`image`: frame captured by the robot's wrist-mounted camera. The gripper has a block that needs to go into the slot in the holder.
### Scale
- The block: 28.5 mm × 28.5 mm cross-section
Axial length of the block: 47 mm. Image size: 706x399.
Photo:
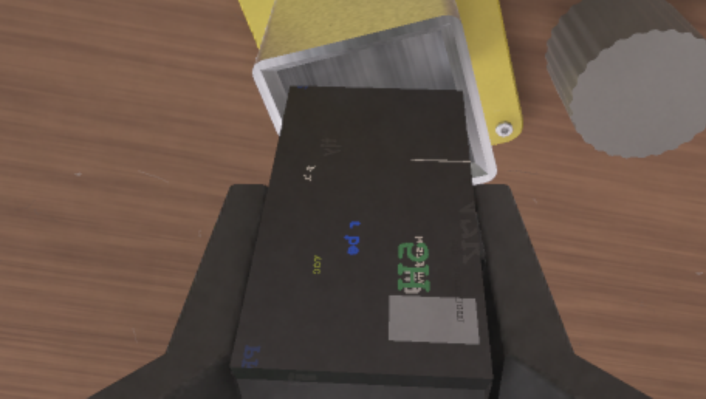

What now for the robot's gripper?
Tilt the block's tail end 3° right and 10° to the near side, pivoting on its leading end. Turn it 16° counterclockwise, as seen from its tail end. Shift the block 0.8 mm right and 1.0 mm to the near side. Then guide it straight in.
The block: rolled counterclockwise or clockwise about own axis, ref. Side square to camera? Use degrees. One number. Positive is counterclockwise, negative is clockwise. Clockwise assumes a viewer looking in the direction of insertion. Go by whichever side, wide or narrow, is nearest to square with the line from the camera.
2
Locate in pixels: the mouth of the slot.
(380, 124)
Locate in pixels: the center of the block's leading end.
(376, 143)
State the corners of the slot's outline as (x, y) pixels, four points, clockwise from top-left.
(275, 76), (442, 35), (476, 169), (326, 201)
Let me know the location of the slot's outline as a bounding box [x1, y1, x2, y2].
[275, 35, 476, 201]
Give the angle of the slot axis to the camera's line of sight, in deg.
36
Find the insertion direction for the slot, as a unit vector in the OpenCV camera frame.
[0.00, -0.47, 0.88]
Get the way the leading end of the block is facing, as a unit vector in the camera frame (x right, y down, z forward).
[0.05, -0.61, 0.79]
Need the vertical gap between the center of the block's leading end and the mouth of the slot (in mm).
4.1
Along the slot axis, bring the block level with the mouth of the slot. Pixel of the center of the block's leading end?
(375, 129)
